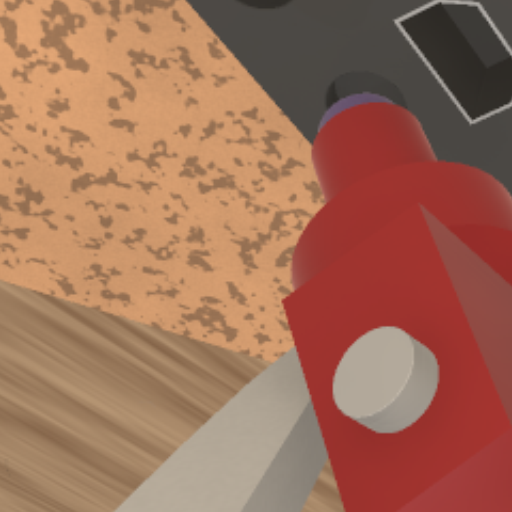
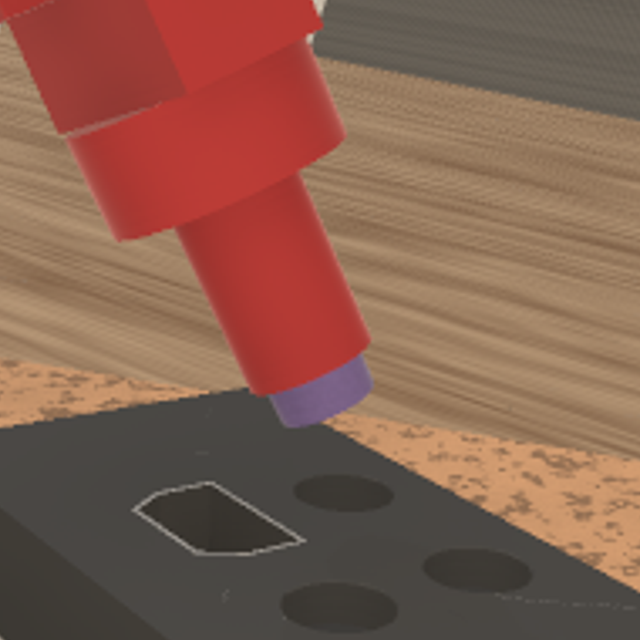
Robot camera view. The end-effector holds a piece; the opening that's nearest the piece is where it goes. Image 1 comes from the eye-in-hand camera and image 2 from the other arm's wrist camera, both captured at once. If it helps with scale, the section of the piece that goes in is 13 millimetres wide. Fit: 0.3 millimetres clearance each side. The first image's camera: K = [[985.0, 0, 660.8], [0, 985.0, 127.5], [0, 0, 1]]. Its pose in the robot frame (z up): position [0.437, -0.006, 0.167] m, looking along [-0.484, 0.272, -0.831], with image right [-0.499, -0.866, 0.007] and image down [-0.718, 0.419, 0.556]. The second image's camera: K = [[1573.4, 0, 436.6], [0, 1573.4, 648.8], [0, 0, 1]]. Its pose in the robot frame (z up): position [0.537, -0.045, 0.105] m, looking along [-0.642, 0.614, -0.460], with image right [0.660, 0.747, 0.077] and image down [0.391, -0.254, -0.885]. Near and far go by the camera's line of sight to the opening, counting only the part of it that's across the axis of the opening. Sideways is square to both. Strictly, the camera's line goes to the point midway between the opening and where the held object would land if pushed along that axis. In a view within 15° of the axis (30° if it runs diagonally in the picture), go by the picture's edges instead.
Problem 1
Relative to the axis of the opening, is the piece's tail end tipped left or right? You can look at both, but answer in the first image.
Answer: Right
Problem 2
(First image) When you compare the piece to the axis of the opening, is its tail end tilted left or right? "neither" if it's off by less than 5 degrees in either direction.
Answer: Right
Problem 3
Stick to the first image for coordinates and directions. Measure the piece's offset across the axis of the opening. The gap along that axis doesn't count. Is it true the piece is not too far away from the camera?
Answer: Yes
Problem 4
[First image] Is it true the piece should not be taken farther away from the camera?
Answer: No
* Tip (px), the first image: (360, 126)
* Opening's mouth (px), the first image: (365, 106)
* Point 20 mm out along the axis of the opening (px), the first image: (334, 176)
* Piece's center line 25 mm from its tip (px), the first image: (401, 230)
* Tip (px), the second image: (328, 404)
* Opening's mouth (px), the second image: (344, 491)
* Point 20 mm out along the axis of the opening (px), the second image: (351, 348)
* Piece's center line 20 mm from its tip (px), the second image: (263, 259)
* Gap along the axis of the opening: 14.3 mm
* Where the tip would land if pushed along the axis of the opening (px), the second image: (324, 507)
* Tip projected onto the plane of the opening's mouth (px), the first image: (381, 78)
